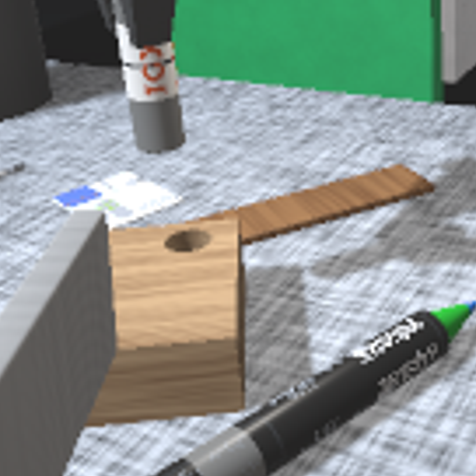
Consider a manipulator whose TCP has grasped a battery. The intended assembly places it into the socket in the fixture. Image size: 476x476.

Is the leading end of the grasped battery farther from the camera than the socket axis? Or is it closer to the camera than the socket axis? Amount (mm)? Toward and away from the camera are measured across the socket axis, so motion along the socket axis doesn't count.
Hard to tell from this view: probably between 12.0 mm closer and 2.0 mm closer. I'd look again from closer, or from another side.

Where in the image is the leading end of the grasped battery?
[160, 144]

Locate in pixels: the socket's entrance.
[188, 240]

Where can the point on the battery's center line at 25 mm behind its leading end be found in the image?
[148, 61]

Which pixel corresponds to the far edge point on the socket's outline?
[186, 230]

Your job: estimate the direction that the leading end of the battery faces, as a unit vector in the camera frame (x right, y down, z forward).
[0.04, 0.89, 0.44]

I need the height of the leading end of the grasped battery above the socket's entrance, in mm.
34.3 mm

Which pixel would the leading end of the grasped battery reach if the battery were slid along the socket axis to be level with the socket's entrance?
[176, 248]

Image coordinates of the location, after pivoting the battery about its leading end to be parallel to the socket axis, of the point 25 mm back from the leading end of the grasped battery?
[148, 61]

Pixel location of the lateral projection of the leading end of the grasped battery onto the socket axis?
[173, 138]
